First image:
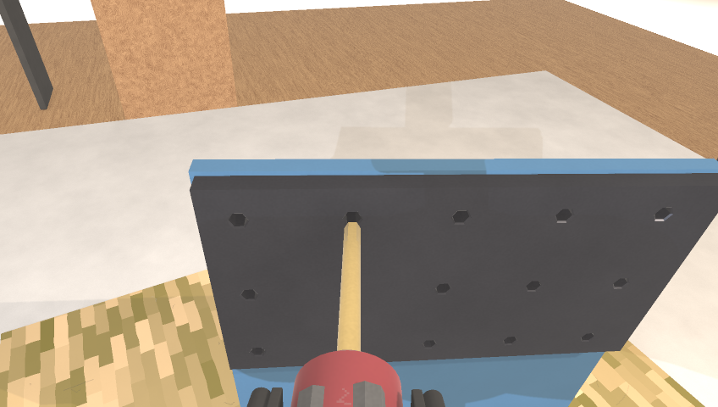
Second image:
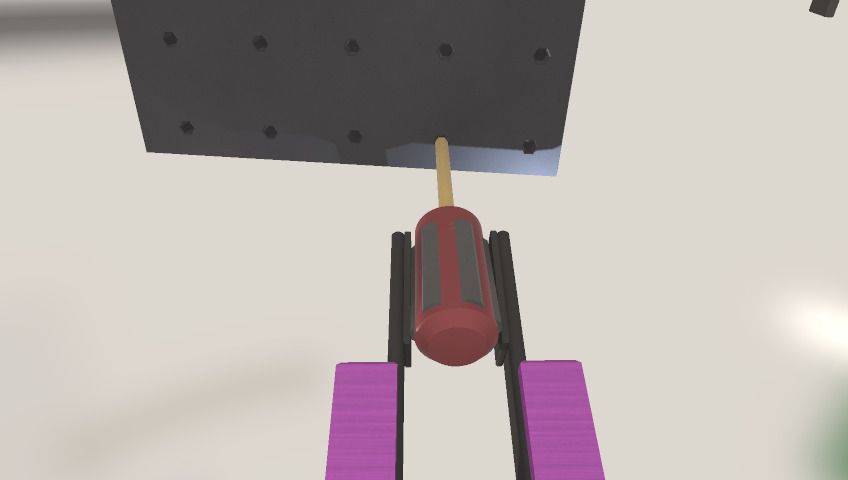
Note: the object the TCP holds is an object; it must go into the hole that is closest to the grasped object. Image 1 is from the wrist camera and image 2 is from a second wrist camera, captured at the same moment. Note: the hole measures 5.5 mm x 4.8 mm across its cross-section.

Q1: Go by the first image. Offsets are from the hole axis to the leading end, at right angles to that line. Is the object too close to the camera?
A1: No.
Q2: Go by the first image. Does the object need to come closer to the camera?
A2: Yes.
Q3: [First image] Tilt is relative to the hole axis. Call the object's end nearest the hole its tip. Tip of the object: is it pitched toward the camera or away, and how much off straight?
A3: Away, 10°
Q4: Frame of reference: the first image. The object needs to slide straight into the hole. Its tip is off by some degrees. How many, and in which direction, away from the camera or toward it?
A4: 10 degrees, away from the camera.
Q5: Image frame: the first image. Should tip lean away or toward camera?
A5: toward
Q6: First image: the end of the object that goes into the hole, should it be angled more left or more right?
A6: left
